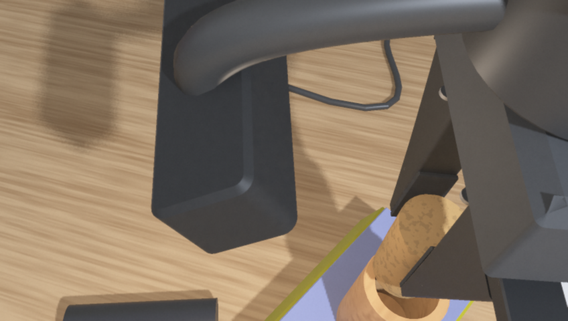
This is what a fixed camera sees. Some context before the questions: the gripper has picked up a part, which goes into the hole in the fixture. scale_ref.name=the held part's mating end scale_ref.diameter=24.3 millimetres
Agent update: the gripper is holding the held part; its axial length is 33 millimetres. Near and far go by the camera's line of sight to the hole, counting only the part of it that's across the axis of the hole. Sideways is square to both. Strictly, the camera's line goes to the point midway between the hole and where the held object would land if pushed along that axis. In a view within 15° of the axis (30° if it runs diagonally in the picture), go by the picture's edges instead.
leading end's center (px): (401, 269)
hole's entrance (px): (407, 286)
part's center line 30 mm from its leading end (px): (433, 232)
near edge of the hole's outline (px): (388, 309)
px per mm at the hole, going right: 2.9
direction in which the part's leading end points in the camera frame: [-0.20, 0.53, 0.82]
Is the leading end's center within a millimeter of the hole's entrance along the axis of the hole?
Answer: yes
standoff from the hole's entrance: 0.05 cm
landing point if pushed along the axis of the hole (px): (401, 270)
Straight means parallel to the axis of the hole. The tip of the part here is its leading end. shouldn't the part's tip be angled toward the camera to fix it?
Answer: yes
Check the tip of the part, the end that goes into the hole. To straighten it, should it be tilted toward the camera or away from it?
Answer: Toward the camera
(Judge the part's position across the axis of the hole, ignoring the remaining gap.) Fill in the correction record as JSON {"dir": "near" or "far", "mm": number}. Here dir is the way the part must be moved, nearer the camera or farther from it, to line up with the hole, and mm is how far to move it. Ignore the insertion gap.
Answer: {"dir": "near", "mm": 3.7}
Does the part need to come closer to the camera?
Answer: Yes.
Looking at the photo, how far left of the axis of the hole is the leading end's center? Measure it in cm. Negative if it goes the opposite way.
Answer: 0.53
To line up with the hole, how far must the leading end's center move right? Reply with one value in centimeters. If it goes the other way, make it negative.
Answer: 0.53
